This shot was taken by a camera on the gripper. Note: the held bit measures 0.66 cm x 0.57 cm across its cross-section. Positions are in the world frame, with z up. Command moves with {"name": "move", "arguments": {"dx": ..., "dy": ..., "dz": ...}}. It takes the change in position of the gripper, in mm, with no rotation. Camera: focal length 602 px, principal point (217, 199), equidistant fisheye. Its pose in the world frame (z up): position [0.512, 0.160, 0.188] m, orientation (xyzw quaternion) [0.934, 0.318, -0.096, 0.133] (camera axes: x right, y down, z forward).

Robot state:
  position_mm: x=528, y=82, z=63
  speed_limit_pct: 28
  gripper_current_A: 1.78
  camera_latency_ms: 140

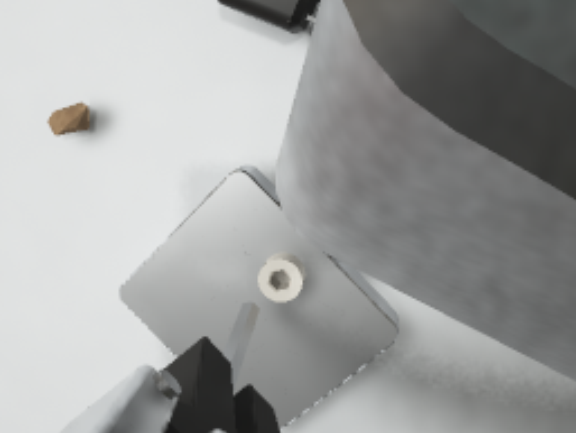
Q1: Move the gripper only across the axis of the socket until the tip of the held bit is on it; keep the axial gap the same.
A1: {"name": "move", "arguments": {"dx": 2, "dy": 11, "dz": 0}}
